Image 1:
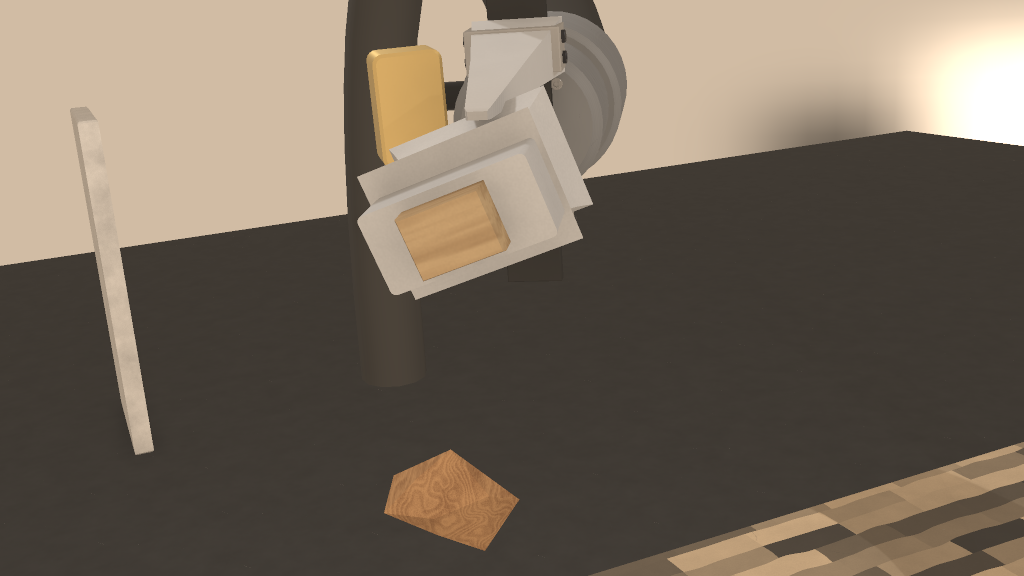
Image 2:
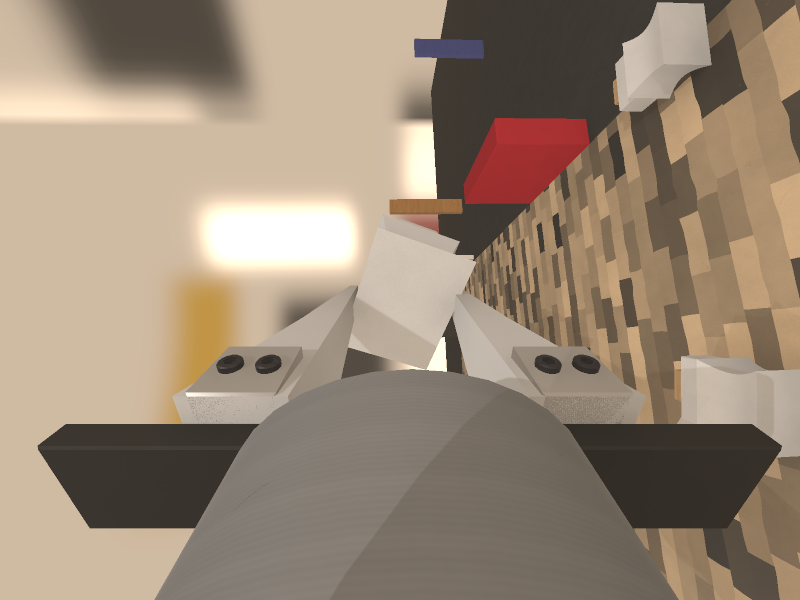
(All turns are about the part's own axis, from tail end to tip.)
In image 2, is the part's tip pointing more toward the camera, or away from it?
Away

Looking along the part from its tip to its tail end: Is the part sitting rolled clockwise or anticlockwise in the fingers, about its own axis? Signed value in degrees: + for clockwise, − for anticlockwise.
-19.3

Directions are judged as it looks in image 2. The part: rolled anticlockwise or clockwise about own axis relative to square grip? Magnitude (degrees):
19.3° clockwise

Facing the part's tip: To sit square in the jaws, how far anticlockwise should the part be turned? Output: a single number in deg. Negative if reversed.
-19.3
